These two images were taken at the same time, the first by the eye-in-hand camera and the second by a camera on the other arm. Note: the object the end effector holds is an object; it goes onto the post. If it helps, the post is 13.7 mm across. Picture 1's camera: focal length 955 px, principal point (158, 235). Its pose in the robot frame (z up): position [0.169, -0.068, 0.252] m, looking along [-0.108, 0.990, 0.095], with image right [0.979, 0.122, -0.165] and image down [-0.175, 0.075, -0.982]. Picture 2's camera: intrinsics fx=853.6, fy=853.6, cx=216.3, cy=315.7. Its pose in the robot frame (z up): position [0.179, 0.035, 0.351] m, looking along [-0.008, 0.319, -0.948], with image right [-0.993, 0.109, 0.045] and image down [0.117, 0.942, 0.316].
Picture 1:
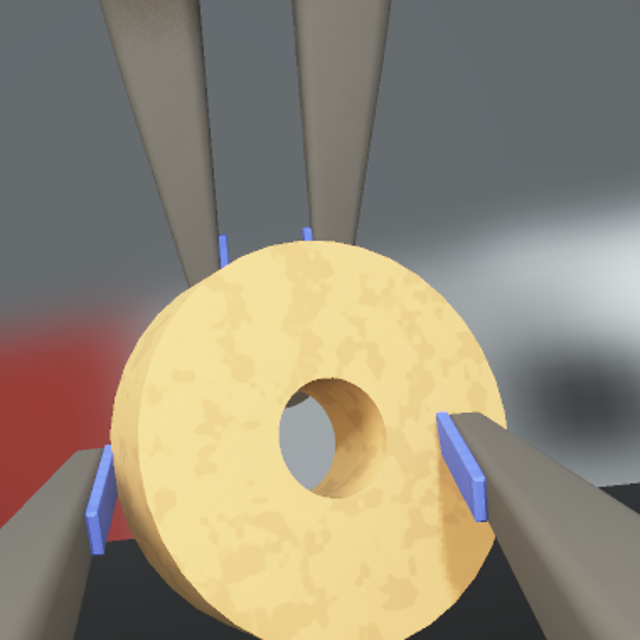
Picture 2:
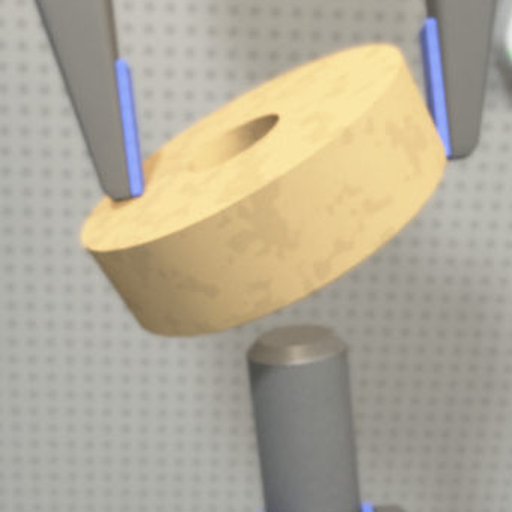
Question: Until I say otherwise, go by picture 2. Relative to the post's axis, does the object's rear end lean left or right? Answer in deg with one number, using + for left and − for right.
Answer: 22
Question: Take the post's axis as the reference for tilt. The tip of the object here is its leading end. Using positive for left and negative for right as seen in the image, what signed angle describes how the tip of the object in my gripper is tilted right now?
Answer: -22°
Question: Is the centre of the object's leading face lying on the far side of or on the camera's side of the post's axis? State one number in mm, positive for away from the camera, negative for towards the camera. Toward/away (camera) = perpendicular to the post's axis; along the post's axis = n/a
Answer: 9
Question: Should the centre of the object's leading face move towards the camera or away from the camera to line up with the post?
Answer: towards
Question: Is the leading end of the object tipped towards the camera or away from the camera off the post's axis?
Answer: away
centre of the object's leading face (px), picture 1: (286, 441)
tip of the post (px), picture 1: (277, 364)
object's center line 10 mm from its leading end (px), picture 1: (318, 438)
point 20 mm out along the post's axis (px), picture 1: (282, 383)
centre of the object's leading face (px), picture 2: (282, 228)
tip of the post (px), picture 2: (294, 334)
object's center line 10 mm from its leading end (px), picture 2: (247, 168)
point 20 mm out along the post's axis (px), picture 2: (278, 186)
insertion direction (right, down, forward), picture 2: [0.13, 0.96, 0.26]
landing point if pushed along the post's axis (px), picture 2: (291, 317)
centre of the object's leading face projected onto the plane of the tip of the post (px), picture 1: (283, 423)
